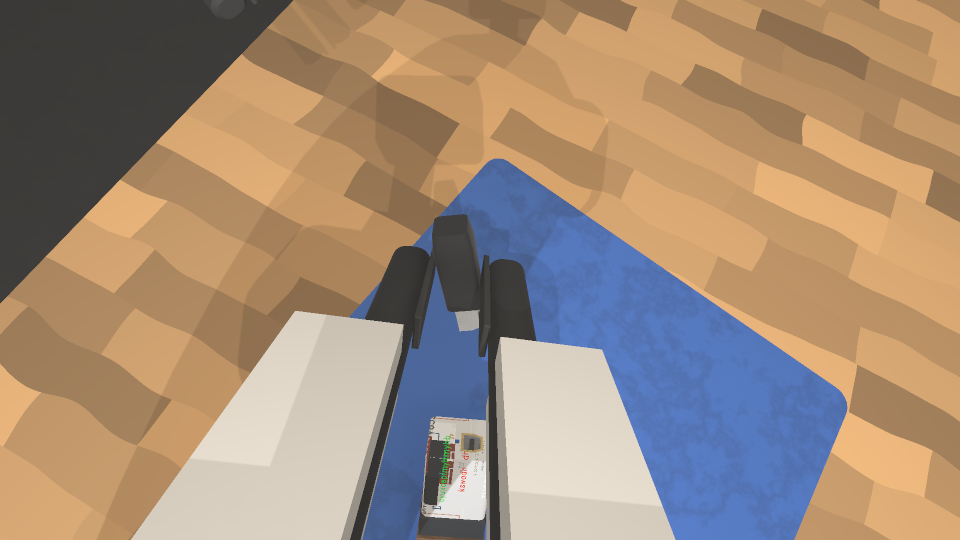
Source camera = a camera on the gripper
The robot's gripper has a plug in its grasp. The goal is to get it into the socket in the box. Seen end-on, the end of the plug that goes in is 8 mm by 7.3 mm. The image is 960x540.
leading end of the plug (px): [470, 322]
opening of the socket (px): [472, 442]
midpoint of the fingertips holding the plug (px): [459, 264]
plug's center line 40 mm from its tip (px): [451, 233]
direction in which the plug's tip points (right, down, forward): [0.11, 0.73, 0.67]
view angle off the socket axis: 43°
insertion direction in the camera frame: [-0.11, 0.89, 0.44]
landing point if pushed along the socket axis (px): [454, 461]
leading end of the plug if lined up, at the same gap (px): [490, 308]

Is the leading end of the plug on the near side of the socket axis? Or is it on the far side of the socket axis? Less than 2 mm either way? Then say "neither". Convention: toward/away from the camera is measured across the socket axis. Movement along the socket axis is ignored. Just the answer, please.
near side

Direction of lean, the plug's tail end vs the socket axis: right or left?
left

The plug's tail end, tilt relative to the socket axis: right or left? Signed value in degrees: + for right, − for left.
-12

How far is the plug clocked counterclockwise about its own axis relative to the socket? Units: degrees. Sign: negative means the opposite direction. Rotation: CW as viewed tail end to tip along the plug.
-1

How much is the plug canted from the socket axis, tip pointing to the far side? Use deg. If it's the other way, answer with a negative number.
17

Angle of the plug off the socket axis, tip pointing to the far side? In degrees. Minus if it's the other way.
17
